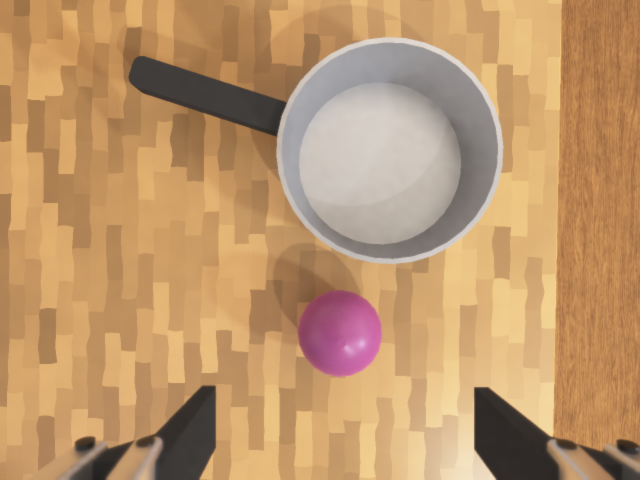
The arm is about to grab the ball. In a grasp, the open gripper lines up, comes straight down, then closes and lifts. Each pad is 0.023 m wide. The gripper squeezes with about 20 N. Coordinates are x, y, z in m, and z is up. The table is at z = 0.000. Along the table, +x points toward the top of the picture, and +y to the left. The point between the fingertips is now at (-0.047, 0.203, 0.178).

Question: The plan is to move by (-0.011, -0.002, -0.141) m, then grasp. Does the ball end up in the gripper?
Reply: Yes.

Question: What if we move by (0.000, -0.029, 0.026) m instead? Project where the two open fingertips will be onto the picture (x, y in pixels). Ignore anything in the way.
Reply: (290, 455) and (604, 457)

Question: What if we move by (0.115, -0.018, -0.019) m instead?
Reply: (272, 116) and (501, 116)

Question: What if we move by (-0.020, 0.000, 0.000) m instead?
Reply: (216, 470) and (473, 472)
